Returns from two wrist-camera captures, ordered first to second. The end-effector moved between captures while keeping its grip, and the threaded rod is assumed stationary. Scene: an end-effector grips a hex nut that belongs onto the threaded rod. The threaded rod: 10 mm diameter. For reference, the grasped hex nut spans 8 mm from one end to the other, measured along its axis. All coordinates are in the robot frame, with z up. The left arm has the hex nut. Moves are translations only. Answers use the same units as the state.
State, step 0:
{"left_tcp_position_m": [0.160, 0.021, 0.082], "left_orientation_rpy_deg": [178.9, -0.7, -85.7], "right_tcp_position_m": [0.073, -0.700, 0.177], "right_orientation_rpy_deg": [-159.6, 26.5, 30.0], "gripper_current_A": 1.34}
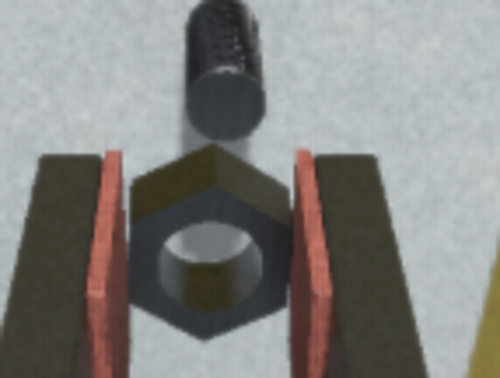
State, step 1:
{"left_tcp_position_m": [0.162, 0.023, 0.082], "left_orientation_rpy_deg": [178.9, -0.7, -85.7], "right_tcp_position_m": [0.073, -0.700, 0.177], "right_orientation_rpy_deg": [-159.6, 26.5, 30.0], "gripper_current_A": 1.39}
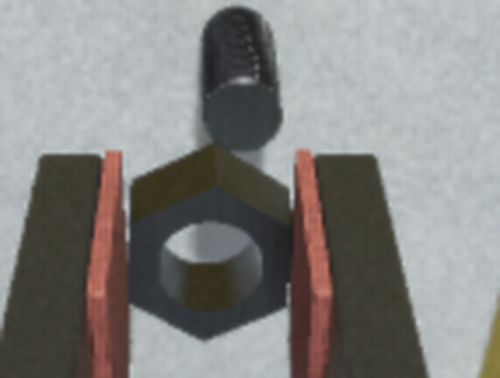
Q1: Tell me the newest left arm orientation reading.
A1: [178.9, -0.7, -85.7]

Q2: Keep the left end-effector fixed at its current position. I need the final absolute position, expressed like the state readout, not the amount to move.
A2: [0.162, 0.023, 0.082]
